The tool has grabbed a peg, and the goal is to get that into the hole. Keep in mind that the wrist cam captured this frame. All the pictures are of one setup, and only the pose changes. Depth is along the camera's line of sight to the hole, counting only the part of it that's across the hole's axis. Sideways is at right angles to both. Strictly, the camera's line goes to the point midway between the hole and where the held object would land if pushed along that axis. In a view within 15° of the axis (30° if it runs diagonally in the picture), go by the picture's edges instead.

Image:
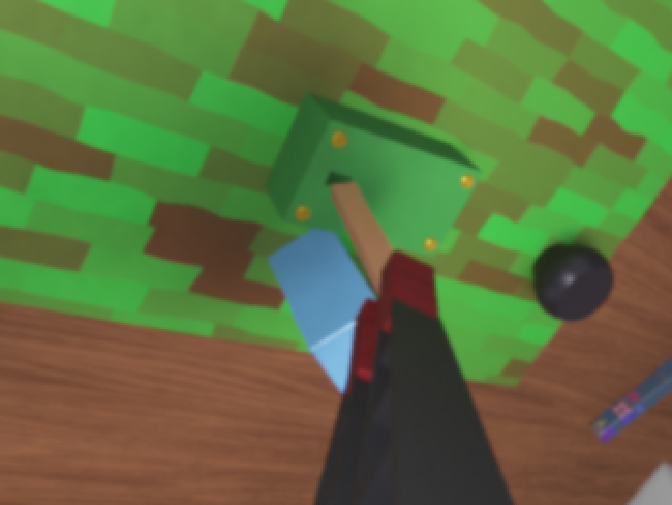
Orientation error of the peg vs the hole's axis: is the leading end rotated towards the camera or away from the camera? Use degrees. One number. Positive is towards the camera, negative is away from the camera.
1
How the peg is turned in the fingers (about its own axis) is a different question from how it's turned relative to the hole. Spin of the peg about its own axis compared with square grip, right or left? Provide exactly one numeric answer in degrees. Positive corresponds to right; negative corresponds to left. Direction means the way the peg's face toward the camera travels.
-24
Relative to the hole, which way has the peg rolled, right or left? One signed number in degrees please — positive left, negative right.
24
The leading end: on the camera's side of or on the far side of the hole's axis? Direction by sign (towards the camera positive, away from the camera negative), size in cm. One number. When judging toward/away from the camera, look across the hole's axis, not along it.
0.46
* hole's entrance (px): [338, 181]

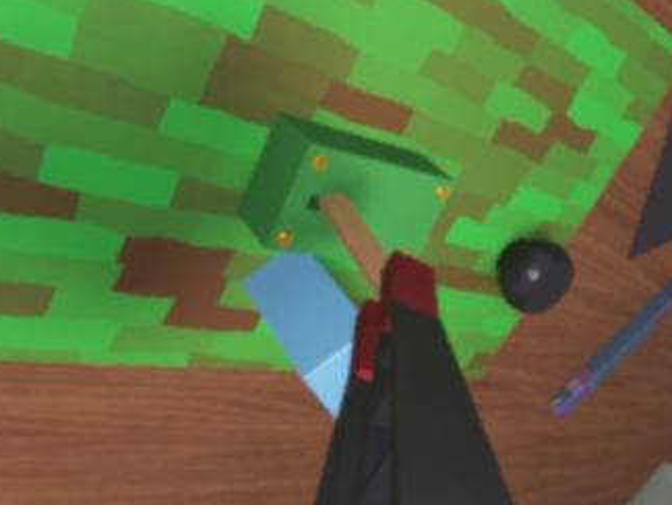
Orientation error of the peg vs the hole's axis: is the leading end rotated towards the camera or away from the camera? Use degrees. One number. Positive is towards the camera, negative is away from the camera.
-6
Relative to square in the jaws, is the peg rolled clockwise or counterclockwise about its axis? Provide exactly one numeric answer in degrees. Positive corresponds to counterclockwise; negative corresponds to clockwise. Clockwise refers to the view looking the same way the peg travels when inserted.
29
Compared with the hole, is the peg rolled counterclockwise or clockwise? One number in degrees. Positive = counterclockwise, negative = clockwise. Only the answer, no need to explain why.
29
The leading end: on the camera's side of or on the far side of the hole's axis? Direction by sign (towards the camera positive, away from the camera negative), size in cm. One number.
0.20
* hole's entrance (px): [319, 203]

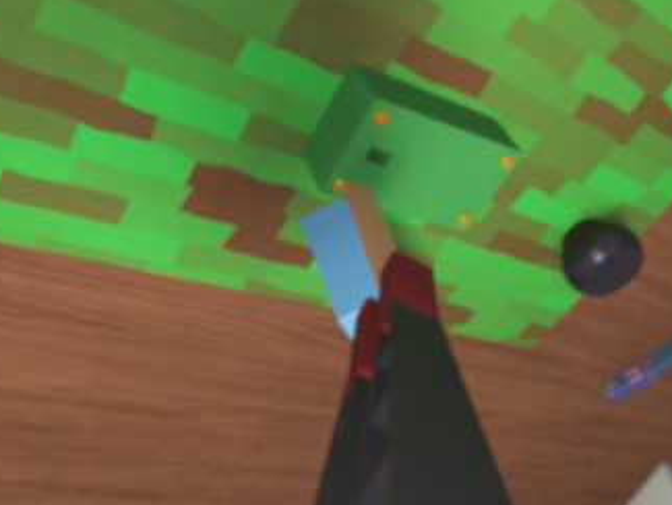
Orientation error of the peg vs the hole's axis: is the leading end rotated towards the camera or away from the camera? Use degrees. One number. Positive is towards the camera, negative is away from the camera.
-8
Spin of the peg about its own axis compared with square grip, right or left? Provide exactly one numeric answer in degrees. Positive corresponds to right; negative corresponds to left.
1
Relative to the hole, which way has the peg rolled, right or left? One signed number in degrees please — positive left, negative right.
0
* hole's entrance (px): [378, 157]

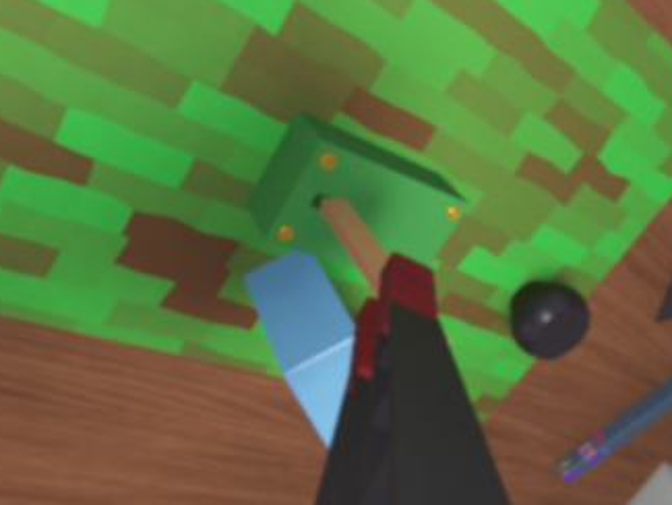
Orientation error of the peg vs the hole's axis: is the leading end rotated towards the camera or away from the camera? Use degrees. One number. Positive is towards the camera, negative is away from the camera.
-2
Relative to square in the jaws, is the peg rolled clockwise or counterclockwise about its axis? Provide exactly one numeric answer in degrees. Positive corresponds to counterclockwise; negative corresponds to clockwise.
18
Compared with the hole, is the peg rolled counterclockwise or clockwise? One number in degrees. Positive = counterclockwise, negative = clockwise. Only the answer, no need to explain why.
23
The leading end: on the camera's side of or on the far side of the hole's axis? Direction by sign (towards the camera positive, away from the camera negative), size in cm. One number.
0.10
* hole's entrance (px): [324, 203]

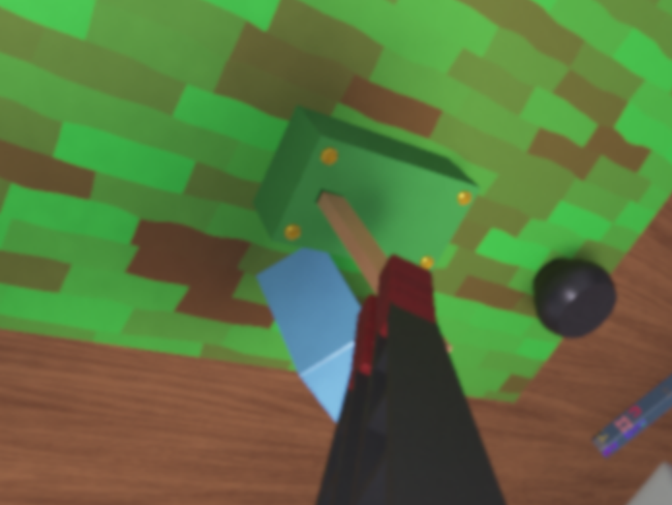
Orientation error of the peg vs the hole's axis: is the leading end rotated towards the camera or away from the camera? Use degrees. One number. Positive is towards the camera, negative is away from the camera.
0
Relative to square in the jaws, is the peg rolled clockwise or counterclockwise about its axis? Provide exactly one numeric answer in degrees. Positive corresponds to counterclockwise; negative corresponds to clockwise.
0
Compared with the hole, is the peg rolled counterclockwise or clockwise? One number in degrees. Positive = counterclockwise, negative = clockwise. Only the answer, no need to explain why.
0
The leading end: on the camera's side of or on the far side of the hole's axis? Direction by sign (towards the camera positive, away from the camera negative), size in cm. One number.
0.00
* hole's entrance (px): [329, 198]

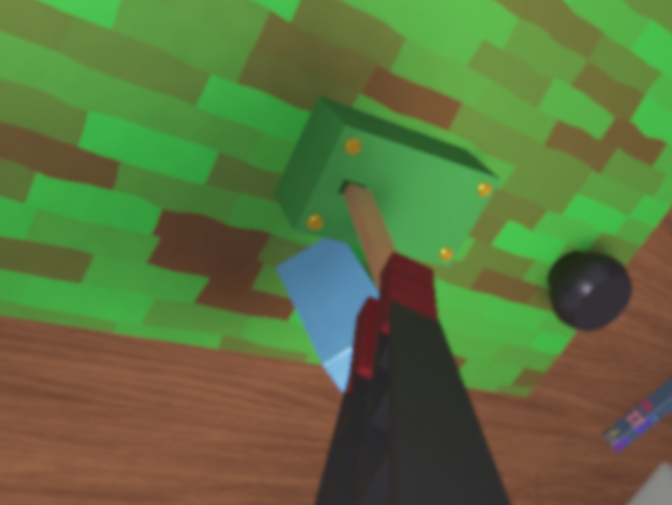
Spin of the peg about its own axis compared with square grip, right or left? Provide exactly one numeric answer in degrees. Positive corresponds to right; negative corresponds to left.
1
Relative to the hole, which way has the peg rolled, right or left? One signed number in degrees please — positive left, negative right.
-1
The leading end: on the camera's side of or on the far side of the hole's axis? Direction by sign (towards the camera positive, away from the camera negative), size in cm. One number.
-0.13
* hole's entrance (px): [352, 189]

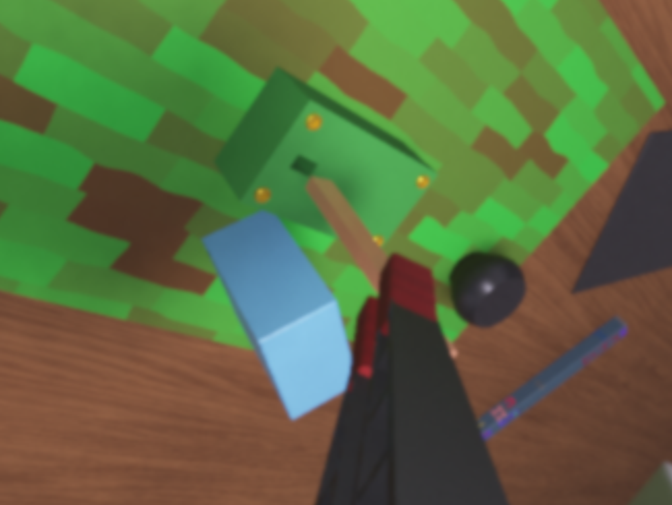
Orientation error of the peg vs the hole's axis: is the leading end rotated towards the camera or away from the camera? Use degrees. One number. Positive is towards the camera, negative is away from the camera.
1
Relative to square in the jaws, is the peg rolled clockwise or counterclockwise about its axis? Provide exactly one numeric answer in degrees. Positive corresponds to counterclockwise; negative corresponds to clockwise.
0
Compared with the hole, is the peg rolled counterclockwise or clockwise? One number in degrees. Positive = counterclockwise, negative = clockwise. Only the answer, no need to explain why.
11
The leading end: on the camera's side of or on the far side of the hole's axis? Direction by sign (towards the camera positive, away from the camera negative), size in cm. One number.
-0.23
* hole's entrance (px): [304, 165]

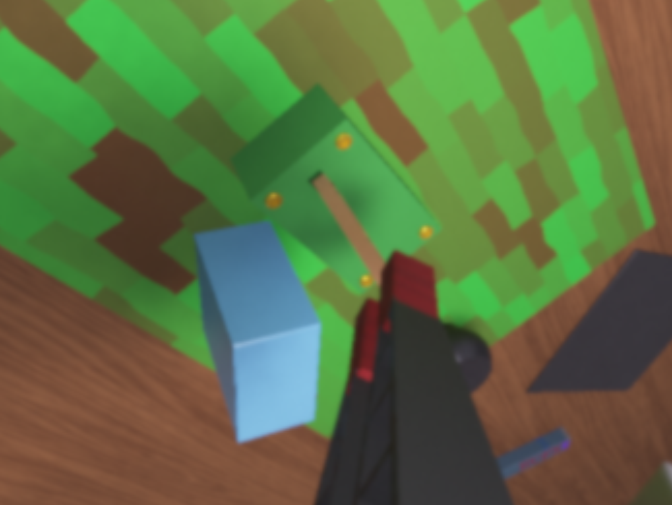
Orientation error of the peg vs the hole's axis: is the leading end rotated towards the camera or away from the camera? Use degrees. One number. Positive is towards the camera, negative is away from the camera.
2
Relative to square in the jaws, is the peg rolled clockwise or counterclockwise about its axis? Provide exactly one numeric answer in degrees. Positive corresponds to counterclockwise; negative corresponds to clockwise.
-30
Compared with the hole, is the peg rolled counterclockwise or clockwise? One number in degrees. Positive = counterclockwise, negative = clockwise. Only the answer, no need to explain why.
-4
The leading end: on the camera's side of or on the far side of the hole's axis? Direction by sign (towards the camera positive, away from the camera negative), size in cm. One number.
0.01
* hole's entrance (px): [321, 182]
